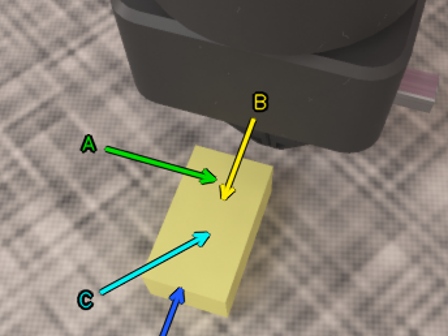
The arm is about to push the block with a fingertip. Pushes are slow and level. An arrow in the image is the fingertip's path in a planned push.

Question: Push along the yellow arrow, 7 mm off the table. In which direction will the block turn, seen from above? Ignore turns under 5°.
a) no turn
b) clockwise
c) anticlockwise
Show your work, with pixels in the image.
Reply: The push goes from [253, 119] to [224, 197].
In the image, it goes mostly down.
The center of mass is at [211, 230].
The push's line passes through the center of mass.
Pushing down, through the center of mass, slides it with almost no turn.
Answer: a
